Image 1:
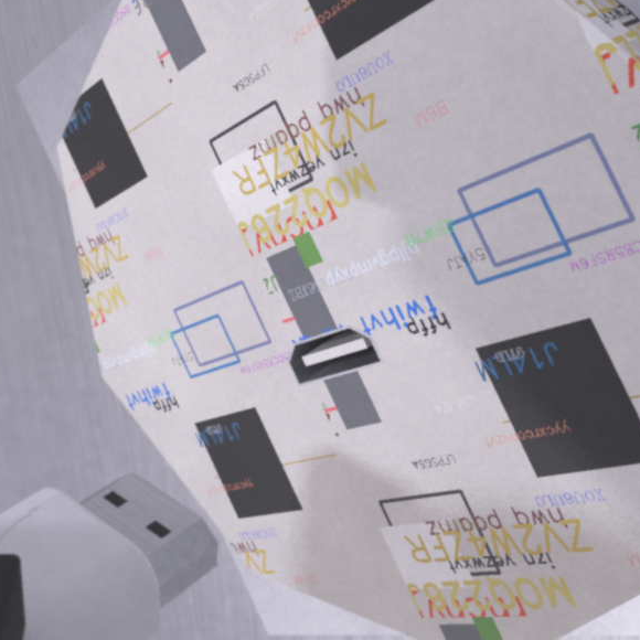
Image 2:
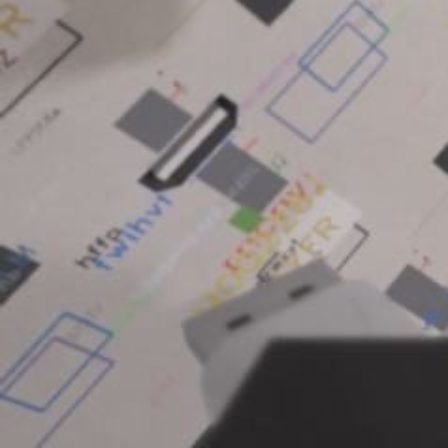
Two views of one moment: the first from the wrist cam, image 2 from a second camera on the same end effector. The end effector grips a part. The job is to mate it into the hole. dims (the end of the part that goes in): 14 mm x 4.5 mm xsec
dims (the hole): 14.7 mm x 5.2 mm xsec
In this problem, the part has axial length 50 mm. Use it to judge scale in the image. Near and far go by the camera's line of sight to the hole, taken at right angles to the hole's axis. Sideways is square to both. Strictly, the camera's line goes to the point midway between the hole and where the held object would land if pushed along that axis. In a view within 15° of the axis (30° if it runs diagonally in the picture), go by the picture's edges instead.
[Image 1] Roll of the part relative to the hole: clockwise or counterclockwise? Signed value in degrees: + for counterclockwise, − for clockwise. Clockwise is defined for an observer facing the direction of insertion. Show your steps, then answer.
Across its tip, its midline runs from (121, 479) to (219, 545)
Matched to the hole, that would run from (131, 516) to (209, 505)
So it's rolled about 35° clockwise
Final answer: -35
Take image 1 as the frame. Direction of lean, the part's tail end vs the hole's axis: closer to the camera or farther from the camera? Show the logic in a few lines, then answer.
Tip at (168, 511)
10 mm back along its center line: (92, 562)
If it were straight, that would be at (94, 563)
The difference has a component of 1.9 px farther from the camera
At about 5.3 px/mm, that's 1.9 / 5.3 = 0.4 mm
Its tail end leans asin(0.4 / 10) = 2° that way, so its tip points closer to the camera
Final answer: farther
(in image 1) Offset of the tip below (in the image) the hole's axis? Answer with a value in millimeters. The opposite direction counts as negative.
4.2
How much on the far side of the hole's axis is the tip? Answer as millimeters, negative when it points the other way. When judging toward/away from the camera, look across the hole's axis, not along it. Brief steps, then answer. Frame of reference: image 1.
Image 1: tip at (168, 511), hole at (330, 354)
Image 2: tip at (256, 305), hole at (194, 146)
Let g be the gap along the axis, d the offset away from image 1's camera, and s the offset downward in image 1
s ≈ 4.2 mm
In image 1 it looks 22.2 mm out along the axis: 0.69 g + 0.73 d - 0.02 s = 22.2
In image 2 it looks -5.4 mm across the axis (right is positive): 0.9 d - 0.43 s = -5.4
Solving: g = 36.5 mm, d = -4.0 mm
Final answer: -4.0
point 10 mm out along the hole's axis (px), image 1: (283, 385)
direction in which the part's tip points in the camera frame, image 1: [0.71, -0.29, 0.65]
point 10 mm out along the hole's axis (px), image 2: (221, 176)
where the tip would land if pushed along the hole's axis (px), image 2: (146, 163)
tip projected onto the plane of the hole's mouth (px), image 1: (368, 369)
